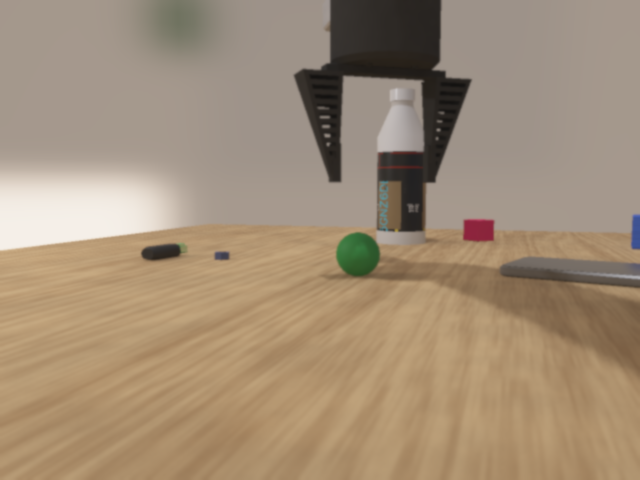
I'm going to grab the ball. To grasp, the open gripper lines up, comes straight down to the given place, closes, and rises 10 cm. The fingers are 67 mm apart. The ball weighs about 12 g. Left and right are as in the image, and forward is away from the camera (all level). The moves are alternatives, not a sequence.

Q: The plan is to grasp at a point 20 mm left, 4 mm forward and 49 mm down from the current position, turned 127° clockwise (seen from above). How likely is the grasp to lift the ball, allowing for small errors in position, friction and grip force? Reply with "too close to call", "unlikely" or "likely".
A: too close to call

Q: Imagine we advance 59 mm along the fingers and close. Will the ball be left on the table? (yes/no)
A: yes

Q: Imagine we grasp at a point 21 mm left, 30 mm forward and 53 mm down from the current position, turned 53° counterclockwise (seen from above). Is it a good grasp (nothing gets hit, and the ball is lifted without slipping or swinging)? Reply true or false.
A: false

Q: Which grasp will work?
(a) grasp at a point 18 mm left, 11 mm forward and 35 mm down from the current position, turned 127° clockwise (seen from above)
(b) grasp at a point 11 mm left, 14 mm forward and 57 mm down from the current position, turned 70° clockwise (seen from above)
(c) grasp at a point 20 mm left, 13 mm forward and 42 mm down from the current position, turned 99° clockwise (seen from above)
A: (b)
